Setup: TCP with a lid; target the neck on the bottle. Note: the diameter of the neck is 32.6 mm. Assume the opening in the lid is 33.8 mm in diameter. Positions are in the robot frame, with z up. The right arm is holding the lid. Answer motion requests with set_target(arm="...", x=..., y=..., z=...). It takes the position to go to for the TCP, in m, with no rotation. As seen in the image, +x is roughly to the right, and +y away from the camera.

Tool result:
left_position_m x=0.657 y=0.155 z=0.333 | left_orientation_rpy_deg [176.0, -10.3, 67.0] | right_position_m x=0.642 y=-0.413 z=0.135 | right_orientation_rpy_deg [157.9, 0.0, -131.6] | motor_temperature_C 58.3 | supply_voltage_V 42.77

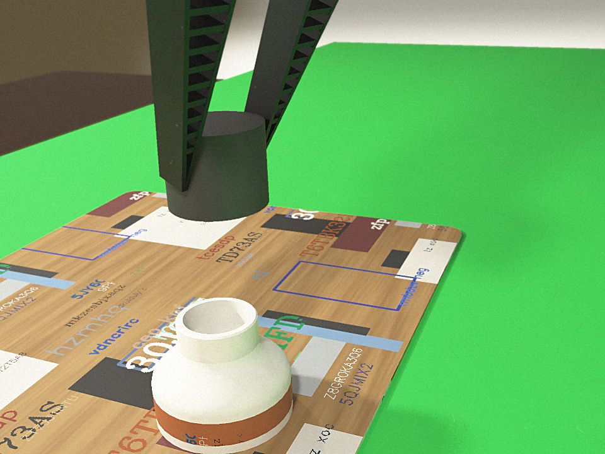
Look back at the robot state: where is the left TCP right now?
x=0.657 y=0.155 z=0.333
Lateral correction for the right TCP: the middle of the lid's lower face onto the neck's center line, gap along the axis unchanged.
set_target(arm="right", x=0.637, y=-0.416, z=0.135)
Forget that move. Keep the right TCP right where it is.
set_target(arm="right", x=0.642, y=-0.413, z=0.135)
